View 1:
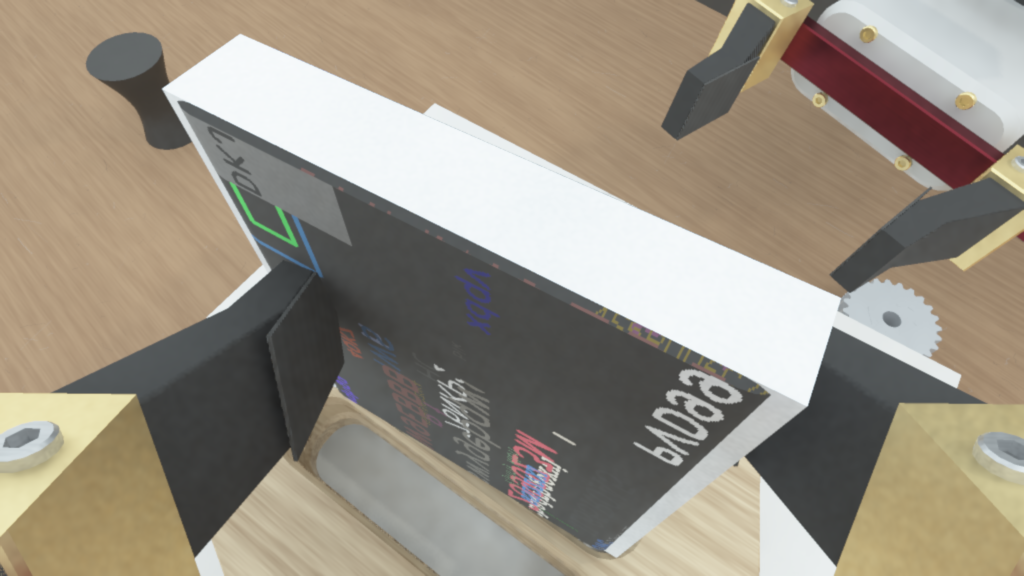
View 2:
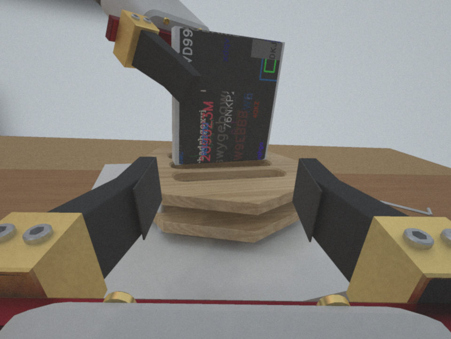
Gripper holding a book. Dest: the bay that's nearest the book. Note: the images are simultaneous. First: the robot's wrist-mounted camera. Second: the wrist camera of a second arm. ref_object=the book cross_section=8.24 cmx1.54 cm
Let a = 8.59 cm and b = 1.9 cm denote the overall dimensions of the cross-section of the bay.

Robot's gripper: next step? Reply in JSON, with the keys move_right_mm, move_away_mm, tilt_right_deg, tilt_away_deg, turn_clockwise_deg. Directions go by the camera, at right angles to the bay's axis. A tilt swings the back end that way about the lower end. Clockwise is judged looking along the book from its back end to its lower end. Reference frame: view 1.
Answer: {"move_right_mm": 3.8, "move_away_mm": 3.3, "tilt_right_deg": -3, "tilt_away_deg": -3, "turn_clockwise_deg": 5}
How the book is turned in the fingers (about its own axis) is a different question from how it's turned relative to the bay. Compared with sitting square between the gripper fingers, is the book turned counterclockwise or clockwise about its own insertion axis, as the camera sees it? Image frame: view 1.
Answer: Clockwise
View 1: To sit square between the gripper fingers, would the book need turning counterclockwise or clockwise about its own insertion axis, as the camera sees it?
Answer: Counterclockwise
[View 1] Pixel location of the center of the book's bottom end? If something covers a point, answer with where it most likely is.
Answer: (476, 440)
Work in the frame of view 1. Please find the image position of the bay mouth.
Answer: (490, 427)
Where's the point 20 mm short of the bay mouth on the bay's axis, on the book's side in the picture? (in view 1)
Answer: (486, 402)
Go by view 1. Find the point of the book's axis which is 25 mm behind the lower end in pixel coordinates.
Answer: (474, 403)
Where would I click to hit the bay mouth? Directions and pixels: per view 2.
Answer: (223, 163)
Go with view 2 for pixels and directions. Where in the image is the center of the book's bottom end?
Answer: (221, 159)
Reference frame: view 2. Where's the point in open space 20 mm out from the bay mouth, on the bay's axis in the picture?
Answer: (224, 139)
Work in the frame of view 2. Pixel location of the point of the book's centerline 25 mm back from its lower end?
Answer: (224, 130)
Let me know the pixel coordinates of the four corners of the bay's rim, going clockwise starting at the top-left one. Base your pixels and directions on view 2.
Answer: (170, 161), (264, 158), (273, 165), (172, 168)
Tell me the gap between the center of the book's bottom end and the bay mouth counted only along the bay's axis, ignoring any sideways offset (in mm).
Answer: 2
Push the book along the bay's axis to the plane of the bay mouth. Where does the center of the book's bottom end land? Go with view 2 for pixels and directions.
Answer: (221, 161)
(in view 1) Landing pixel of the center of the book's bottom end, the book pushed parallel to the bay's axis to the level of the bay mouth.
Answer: (477, 443)
